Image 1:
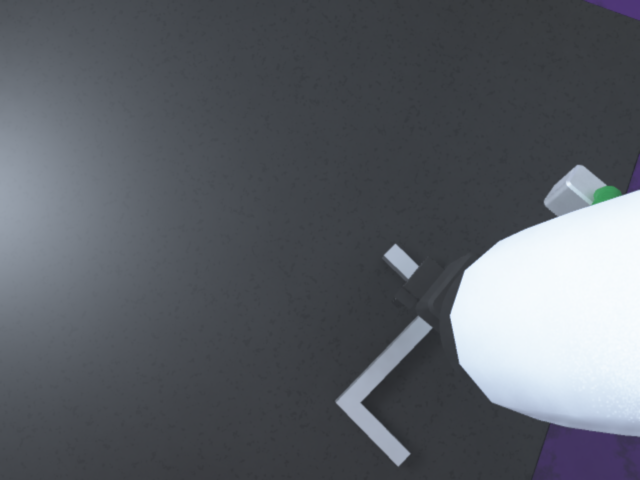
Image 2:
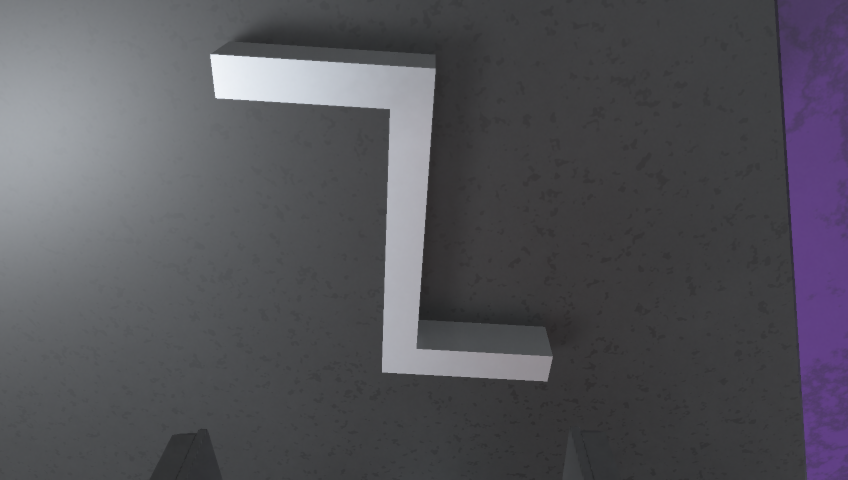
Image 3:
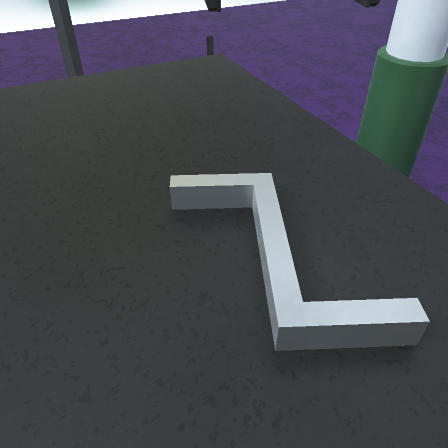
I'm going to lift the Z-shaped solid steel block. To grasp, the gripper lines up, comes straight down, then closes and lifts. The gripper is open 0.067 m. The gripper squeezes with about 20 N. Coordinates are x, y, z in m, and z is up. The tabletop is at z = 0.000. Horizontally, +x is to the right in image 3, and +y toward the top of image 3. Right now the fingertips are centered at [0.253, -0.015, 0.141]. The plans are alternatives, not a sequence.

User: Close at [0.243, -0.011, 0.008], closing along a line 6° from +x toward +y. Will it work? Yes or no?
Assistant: Yes

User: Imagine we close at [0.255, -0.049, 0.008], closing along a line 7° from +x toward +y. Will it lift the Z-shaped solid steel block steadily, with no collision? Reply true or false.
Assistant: true

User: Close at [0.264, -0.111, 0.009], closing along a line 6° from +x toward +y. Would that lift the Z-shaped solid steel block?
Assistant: No

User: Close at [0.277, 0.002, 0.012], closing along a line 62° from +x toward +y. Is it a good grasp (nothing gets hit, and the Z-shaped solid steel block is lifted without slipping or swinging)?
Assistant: No

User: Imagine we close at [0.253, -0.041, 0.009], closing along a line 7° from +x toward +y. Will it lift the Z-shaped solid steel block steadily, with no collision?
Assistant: Yes.

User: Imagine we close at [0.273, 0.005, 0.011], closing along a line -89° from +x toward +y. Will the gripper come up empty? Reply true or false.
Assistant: true

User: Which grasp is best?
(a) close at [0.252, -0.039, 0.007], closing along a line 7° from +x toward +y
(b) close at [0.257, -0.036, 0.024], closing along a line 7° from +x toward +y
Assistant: (a)
